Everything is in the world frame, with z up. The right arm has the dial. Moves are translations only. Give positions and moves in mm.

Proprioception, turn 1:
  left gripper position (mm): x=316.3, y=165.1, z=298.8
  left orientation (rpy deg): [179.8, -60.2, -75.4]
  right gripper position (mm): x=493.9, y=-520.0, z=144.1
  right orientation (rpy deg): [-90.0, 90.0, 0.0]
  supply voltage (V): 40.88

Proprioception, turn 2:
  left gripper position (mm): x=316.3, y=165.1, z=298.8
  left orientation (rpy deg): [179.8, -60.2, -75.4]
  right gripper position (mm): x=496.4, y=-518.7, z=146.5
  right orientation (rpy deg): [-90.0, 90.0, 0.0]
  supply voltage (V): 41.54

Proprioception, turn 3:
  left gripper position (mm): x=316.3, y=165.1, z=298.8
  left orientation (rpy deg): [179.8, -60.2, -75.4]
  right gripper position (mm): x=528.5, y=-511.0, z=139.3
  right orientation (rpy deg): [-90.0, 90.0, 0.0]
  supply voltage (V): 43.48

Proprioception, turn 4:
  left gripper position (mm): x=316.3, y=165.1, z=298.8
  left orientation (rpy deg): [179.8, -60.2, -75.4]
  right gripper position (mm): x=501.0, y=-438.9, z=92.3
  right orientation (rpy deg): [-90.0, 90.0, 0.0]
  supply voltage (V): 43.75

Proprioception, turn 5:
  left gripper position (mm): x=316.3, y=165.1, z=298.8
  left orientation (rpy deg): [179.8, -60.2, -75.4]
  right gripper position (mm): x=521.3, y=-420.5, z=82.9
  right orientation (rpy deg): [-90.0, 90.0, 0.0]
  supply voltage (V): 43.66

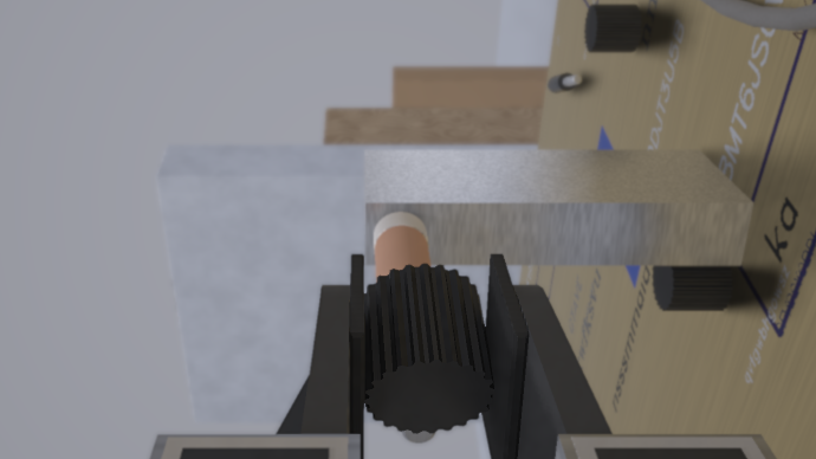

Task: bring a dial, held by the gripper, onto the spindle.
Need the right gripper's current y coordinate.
-420.5
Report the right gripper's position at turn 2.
x=496.4, y=-518.7, z=146.5
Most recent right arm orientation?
[-90.0, 90.0, 0.0]
